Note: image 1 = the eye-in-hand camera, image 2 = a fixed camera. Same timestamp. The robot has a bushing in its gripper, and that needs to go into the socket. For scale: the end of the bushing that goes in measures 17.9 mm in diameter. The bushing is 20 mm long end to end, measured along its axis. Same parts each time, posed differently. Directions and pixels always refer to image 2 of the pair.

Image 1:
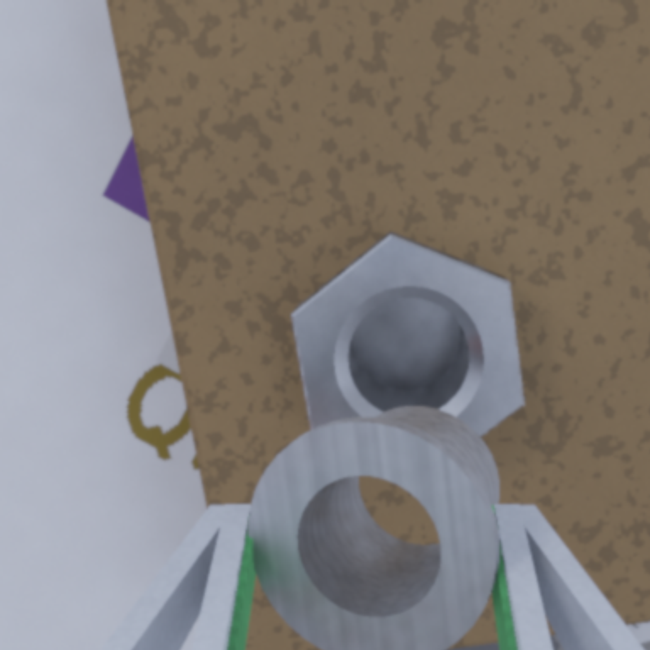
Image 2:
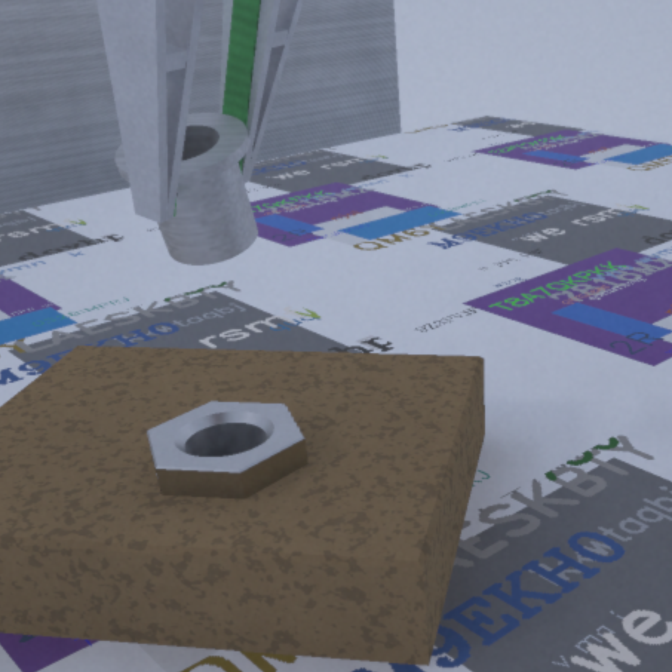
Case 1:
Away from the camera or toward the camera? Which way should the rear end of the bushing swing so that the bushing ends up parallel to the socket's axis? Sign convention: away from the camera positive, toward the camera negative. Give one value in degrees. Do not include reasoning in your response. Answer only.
13.9

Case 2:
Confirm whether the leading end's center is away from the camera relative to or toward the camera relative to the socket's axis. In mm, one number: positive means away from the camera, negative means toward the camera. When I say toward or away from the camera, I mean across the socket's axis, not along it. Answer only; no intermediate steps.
-3

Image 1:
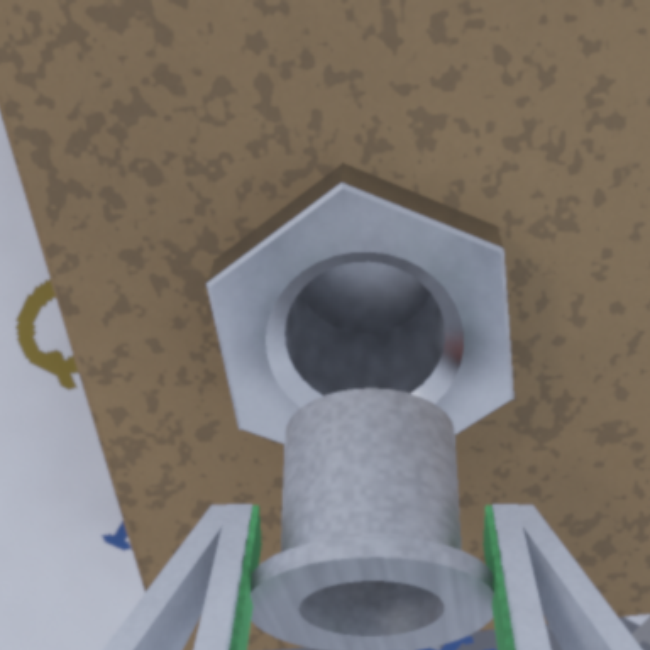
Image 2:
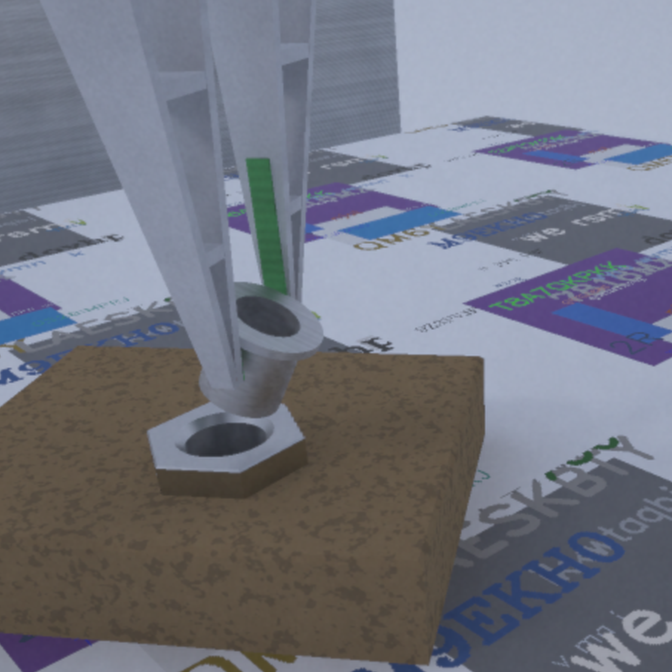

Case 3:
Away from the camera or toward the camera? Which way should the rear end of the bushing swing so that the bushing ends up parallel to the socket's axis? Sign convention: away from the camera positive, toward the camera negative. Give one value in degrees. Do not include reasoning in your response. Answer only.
14.4

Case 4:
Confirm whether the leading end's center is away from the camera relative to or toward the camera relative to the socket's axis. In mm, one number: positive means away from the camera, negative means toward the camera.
-2

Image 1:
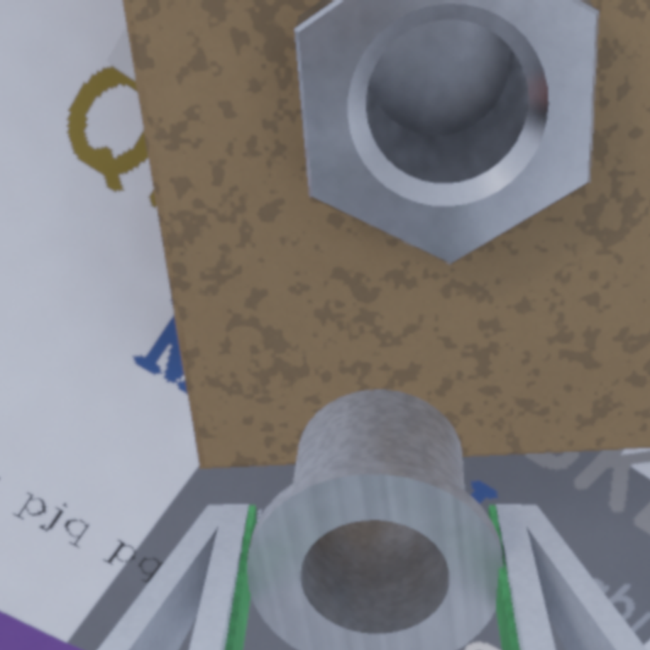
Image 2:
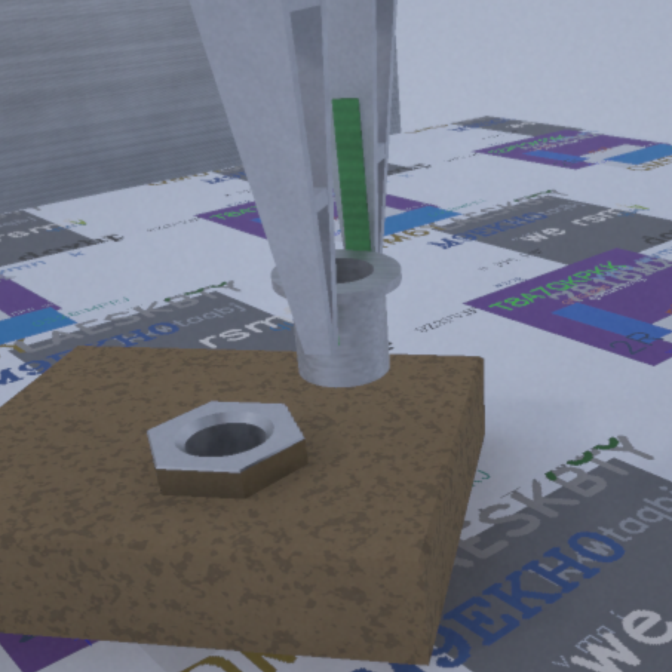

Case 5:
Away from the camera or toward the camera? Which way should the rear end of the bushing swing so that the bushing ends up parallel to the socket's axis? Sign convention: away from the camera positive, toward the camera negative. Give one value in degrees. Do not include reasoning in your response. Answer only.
2.2

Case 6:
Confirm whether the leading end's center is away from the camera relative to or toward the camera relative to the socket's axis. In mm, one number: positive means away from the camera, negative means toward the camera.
-20

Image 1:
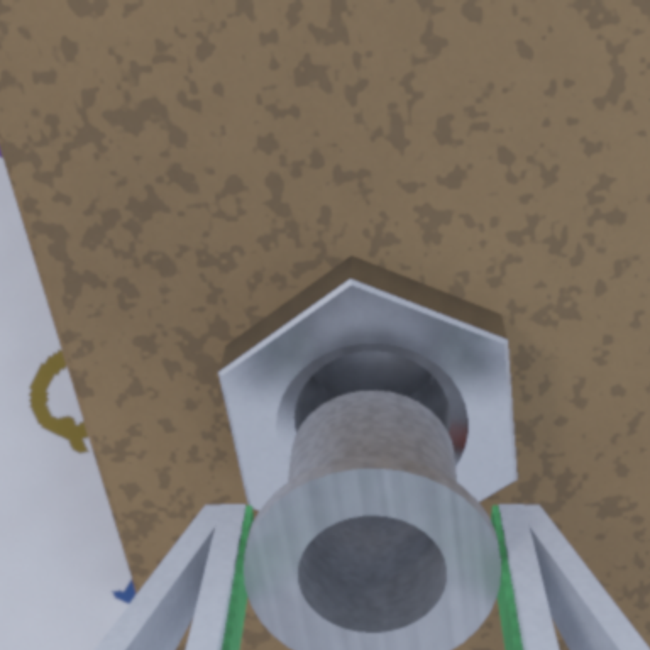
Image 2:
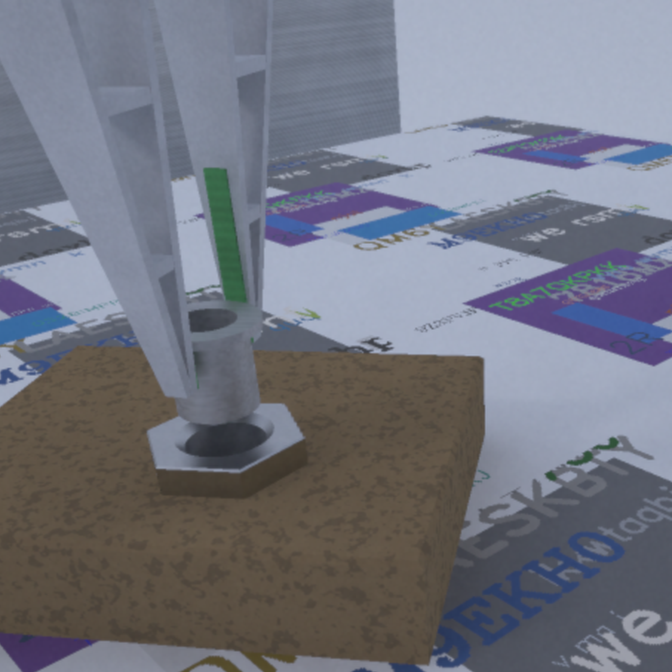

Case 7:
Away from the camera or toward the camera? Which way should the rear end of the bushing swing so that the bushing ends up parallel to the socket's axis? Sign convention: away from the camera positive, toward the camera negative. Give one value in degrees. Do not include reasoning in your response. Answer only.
0.0

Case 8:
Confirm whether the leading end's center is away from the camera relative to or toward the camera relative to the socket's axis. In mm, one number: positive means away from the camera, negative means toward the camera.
0
